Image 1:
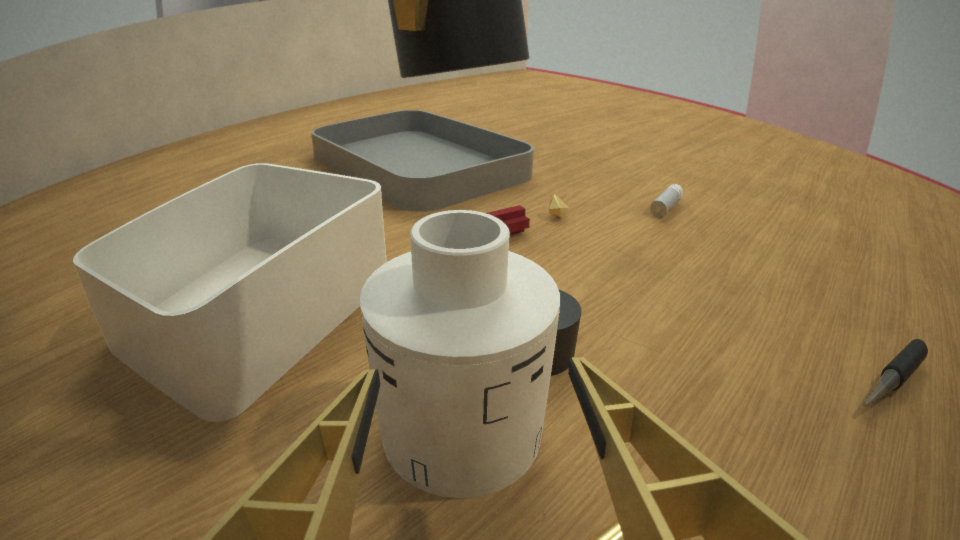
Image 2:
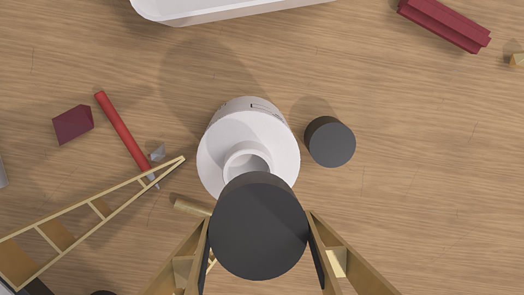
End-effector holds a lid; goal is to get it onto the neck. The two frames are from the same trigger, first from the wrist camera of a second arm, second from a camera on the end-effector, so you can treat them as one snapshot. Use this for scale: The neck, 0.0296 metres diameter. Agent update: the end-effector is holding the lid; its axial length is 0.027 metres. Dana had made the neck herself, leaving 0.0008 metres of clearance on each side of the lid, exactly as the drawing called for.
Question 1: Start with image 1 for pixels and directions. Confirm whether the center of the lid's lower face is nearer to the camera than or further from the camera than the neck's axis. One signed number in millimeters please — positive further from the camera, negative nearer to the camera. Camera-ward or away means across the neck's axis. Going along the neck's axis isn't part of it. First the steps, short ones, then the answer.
Image 1: leading end at (465, 67), neck at (459, 229)
Image 2: leading end at (257, 211), neck at (248, 174)
Let g be the gap along the axis, d the offset away from image 1's camera, and s the offset to the right in image 1
s ≈ 1.3 mm
In image 1 it looks 44.0 mm out along the axis: 0.9 g + 0.44 d = 44.0
In image 2 it looks 3.5 mm across the axis (right is positive): 0.81 d + 0.58 s = 3.5
Solving: g = 47.2 mm, d = 3.4 mm
=> 3.4

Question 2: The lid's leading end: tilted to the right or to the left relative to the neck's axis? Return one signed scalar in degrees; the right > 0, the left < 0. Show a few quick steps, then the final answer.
Leading end at (465, 67)
10 mm back along its center line: (459, 31)
If it were straight, that would be at (465, 30)
The difference has a component of 5.8 px to the left
At about 3.78 px/mm, that's 5.8 / 3.78 = 1.5 mm
Its tail end leans asin(1.5 / 10) = 9° that way, so its leading end points to the right
=> 9

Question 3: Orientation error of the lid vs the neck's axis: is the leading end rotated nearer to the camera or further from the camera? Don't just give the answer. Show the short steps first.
If it were straight, the lid would be seen about 82° from end-on
It's seen about 88° from end-on
Its tail end leans 88 - 82 = 6° further from the camera, so its leading end points nearer to the camera
=> nearer
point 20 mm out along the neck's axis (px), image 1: (459, 165)
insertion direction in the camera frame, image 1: [-0.02, 0.86, 0.52]
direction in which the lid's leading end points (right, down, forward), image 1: [0.14, 0.89, 0.42]
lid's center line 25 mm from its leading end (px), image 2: (258, 230)
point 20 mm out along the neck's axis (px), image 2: (248, 188)
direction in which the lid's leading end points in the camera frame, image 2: [-0.03, -0.09, 1.00]
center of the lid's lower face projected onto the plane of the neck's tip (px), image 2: (255, 173)
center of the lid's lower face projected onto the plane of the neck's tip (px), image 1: (464, 224)

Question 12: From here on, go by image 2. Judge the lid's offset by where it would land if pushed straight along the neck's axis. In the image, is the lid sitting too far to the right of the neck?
Yes

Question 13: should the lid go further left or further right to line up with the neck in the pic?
further left
